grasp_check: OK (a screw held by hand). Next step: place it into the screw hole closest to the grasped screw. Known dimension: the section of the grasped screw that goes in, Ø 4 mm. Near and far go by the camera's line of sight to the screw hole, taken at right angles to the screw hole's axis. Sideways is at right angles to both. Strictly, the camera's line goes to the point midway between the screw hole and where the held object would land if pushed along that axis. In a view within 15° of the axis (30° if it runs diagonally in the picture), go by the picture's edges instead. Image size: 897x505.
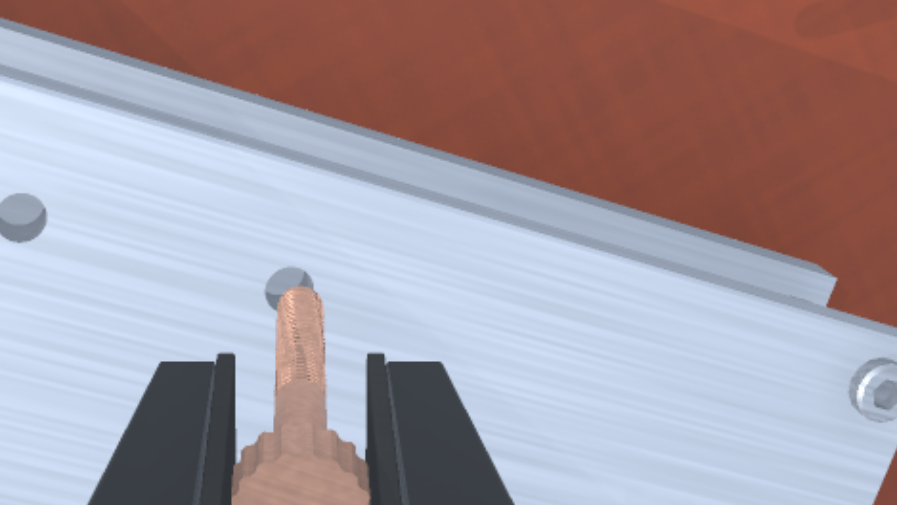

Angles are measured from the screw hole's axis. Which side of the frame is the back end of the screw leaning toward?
Left
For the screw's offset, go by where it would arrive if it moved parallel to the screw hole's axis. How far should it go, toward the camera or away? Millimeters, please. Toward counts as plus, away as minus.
-3.9 mm
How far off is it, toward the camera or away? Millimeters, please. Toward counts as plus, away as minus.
+3.9 mm
